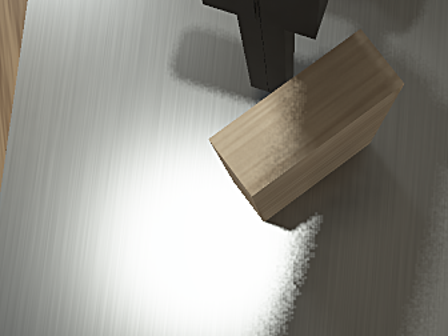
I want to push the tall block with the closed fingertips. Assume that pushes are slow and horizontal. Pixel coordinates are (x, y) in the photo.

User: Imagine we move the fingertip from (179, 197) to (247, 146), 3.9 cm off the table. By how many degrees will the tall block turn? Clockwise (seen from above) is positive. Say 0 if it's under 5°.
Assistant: 6
